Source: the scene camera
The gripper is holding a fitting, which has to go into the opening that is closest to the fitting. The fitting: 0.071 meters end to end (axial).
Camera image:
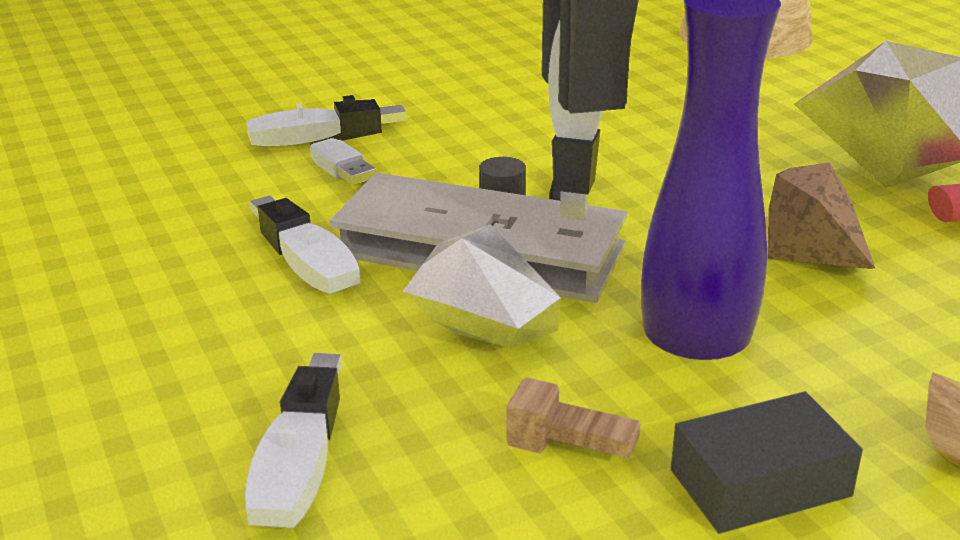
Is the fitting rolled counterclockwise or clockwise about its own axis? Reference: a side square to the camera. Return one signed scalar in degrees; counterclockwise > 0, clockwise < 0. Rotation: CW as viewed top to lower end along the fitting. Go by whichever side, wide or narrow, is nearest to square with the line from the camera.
-11
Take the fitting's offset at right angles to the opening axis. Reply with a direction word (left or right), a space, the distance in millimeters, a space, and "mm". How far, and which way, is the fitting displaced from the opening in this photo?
right 1.0 mm
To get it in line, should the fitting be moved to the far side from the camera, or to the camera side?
To the far side from the camera, 7.4 mm.
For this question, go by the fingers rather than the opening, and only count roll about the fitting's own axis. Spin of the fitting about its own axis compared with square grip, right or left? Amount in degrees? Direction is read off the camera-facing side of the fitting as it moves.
27 deg left
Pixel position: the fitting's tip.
(573, 216)
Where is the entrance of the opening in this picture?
(570, 232)
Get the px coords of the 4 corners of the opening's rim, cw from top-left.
(560, 227), (583, 231), (580, 237), (556, 233)
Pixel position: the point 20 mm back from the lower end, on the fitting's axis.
(575, 164)
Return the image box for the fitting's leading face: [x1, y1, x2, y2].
[560, 212, 586, 220]
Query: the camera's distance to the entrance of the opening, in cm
40.9 cm
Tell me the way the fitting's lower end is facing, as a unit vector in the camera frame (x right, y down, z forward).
[0.01, 0.85, 0.52]
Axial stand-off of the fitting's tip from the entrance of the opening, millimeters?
10.6 mm
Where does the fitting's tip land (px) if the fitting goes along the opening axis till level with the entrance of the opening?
(572, 242)
